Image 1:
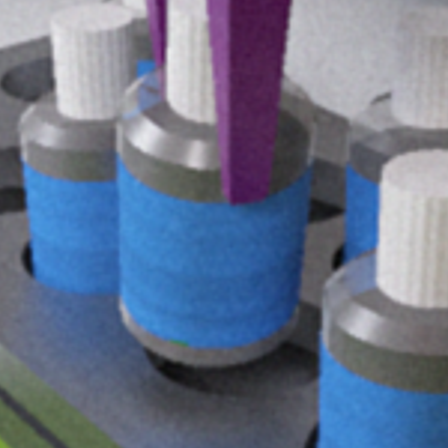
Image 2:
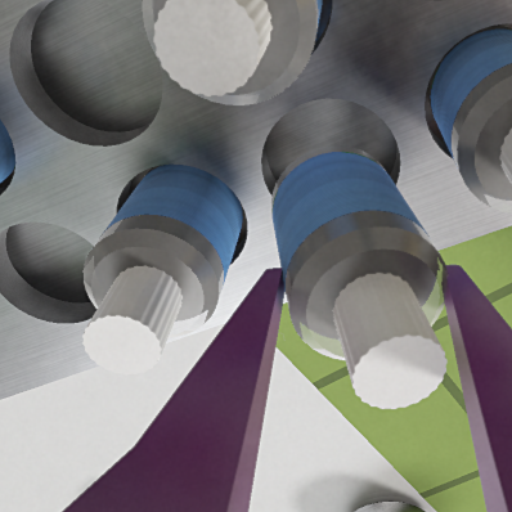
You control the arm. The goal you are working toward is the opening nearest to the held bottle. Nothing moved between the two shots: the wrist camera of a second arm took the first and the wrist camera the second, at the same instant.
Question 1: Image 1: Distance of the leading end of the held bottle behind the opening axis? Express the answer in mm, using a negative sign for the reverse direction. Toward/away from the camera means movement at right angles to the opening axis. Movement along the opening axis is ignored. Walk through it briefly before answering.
Image 1: leading end at (209, 317), opening at (243, 340)
Image 2: leading end at (330, 198), opening at (330, 166)
Let g be the gap along the axis, d the offset away from image 1's camera, and s the offset to the right in image 1
s ≈ -4.3 mm
In image 1 it looks 2.9 mm out along the axis: 0.85 g + 0.53 d + 0.01 s = 2.9
In image 2 it looks 0.2 mm across the axis (right is positive): -0.98 d + 0.2 s = 0.2
Solving: g = 4.1 mm, d = -1.1 mm
Final answer: -1.1

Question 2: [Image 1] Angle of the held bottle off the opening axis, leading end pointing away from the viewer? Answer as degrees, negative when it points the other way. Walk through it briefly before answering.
Leading end at (209, 317)
20 mm back along its center line: (214, 186)
If it were straight, that would be at (204, 170)
The difference has a component of 13.3 px toward the viewer
At about 3.7 px/mm, that's 13.3 / 3.7 = 3.6 mm
Its tail end leans asin(3.6 / 20) = 10° that way, so its leading end points away from the viewer
Final answer: 10

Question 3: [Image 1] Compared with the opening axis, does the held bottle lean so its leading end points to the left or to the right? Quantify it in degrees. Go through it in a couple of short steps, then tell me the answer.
Leading end at (209, 317)
20 mm back along its center line: (214, 186)
If it were straight, that would be at (204, 170)
The difference has a component of 9.0 px to the right
At about 8.66 px/mm, that's 9.0 / 8.66 = 1.0 mm
Its tail end leans asin(1.0 / 20) = 3° that way, so its leading end points to the left
Final answer: left, 3°
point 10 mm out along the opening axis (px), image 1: (243, 271)
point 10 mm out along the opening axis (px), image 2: (330, 191)
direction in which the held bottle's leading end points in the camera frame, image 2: [-0.17, -0.48, 0.86]
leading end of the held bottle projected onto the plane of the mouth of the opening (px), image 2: (331, 188)
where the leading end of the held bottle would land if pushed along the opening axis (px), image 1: (209, 345)

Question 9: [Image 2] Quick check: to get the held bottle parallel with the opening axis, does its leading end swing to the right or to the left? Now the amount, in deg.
right, 11°

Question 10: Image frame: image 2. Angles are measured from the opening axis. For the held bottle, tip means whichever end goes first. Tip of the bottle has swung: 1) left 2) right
1

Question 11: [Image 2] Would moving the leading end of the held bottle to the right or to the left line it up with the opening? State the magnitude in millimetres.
left, 0.2 mm
